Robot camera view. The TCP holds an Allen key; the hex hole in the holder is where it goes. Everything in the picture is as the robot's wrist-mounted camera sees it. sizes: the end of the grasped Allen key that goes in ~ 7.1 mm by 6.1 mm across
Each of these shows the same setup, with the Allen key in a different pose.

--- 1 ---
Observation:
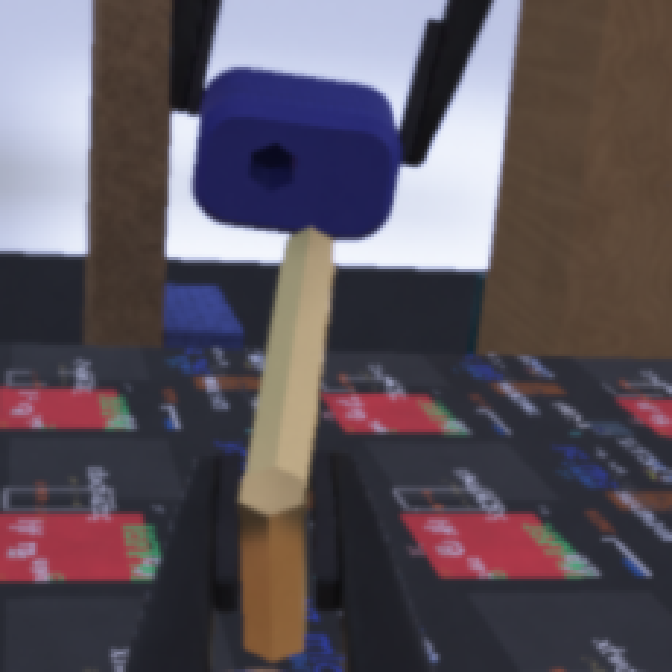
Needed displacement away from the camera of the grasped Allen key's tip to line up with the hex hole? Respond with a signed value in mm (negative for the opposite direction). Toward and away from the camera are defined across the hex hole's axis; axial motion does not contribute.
0.4

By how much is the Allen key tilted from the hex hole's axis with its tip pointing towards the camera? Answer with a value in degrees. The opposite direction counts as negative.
7

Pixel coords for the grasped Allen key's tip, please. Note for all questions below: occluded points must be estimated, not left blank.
(310, 249)

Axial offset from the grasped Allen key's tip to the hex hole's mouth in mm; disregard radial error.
28.8 mm

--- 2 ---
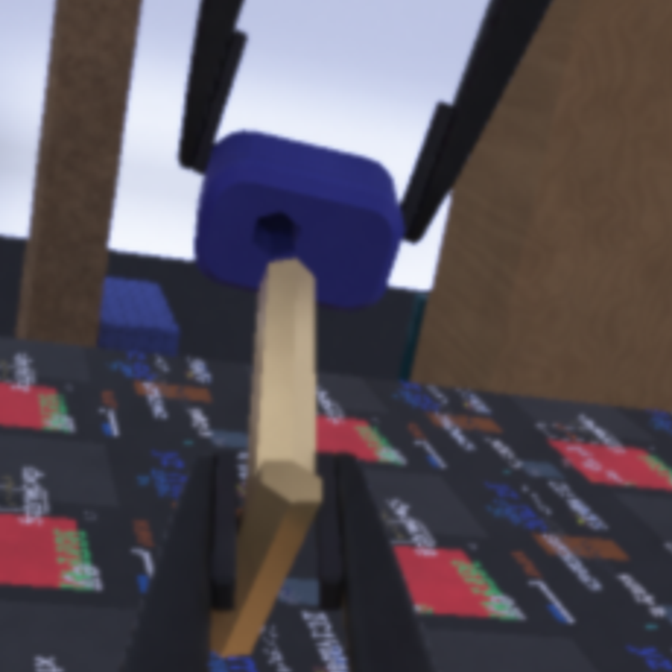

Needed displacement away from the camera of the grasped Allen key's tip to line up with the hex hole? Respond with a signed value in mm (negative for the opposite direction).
4.7

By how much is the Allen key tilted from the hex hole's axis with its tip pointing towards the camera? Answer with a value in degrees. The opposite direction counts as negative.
0

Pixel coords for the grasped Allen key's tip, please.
(287, 281)

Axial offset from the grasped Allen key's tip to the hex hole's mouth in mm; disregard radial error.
24.6 mm

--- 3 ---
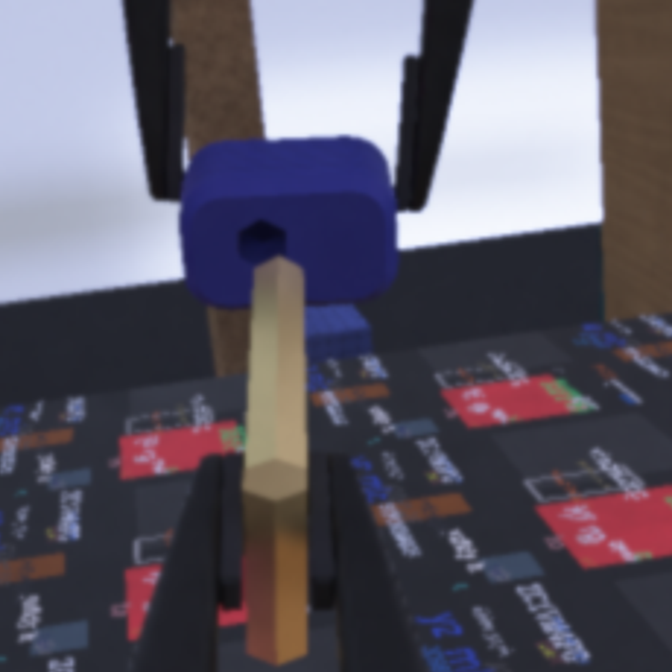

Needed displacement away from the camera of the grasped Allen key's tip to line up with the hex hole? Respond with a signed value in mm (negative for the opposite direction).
0.6

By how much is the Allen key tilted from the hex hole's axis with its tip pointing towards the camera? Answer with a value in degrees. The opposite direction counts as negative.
0

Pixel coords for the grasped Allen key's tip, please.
(278, 280)

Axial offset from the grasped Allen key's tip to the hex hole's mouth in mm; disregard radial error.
12.0 mm

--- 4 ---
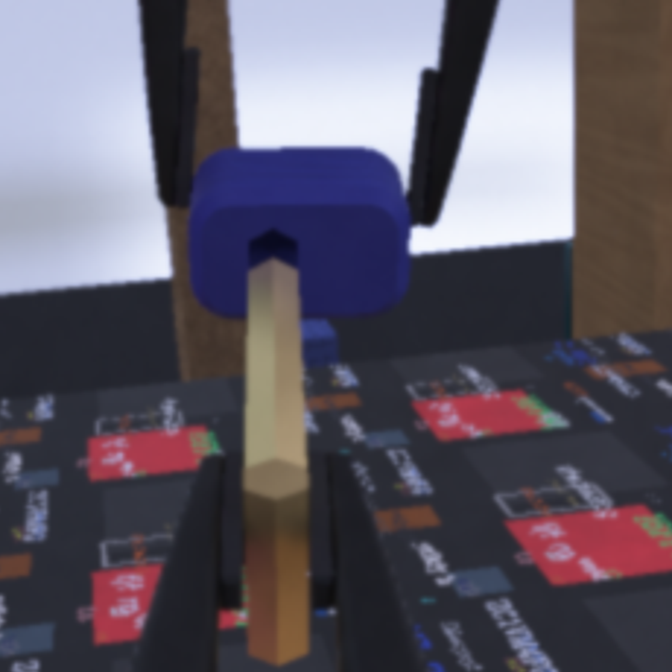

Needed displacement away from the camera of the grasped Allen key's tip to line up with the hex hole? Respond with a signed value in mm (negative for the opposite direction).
0.0

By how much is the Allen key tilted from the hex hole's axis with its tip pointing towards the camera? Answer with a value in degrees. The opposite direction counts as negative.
0

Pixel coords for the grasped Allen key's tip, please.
(273, 282)

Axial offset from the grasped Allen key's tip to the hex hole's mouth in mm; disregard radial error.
8.4 mm

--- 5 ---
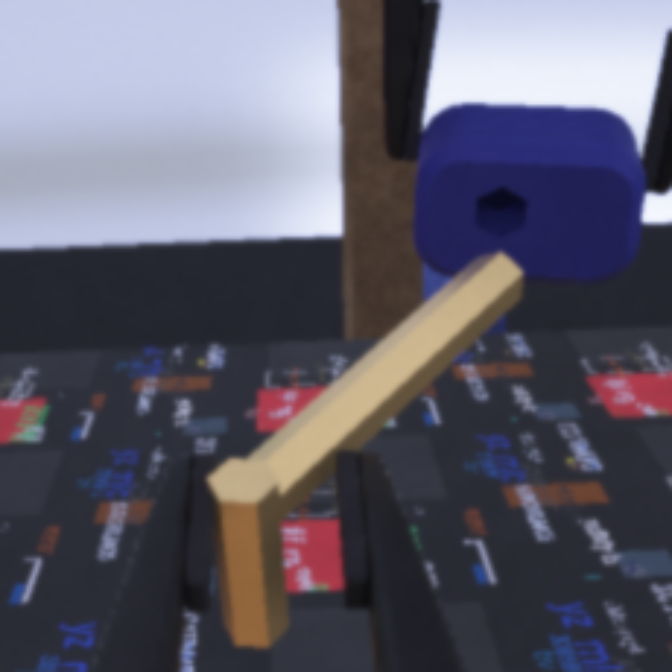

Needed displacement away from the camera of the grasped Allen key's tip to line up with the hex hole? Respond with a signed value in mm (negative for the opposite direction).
0.0

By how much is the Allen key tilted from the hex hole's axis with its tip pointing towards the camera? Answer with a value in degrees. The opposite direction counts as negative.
4

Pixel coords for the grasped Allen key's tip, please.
(501, 275)

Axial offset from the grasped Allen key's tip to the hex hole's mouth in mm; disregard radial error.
17.6 mm

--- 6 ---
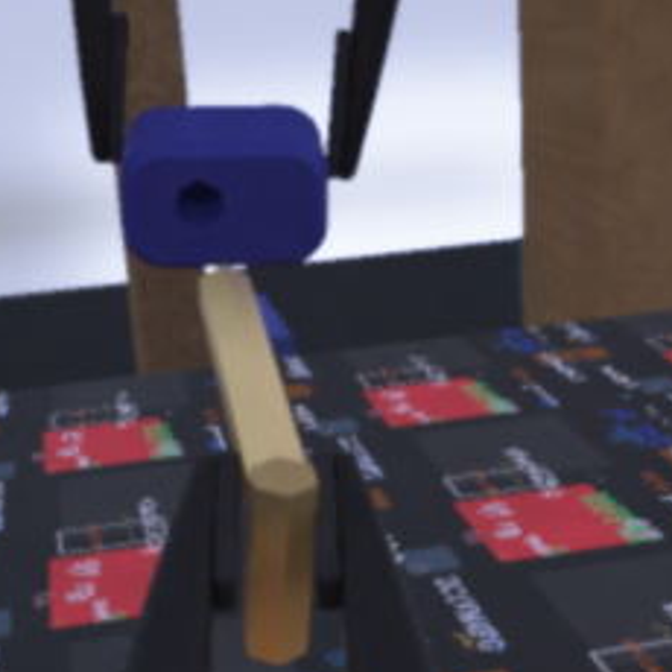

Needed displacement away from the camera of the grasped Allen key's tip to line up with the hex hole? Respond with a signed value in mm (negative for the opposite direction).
-1.4

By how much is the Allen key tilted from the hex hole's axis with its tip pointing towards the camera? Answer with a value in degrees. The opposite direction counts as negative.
-1

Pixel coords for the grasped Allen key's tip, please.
(223, 288)

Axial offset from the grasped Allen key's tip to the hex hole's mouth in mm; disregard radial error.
23.6 mm

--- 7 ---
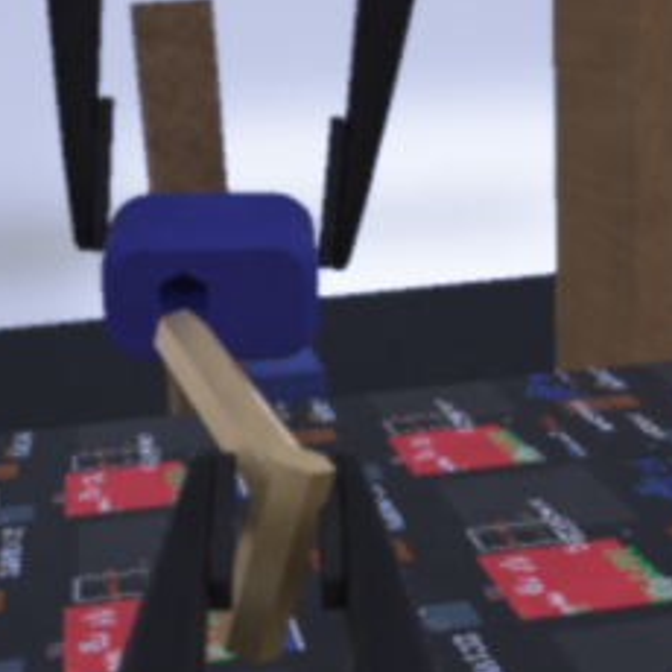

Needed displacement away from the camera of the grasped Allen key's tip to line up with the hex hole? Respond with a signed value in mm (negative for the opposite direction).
0.1

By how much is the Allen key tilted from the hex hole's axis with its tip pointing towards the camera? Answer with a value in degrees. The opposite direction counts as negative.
-10

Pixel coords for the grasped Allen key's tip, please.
(179, 333)

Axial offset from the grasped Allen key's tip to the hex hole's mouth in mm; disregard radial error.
11.0 mm

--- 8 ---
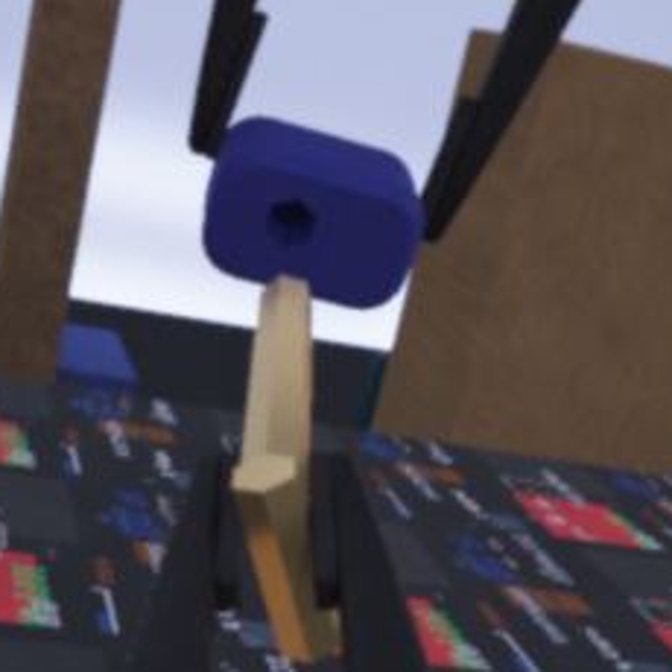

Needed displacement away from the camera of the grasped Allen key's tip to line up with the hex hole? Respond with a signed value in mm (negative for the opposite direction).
-3.8

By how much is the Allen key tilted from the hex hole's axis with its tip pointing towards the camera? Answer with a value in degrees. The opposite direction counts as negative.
-1

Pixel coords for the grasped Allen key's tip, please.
(286, 298)

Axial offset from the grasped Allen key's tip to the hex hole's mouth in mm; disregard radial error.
15.8 mm
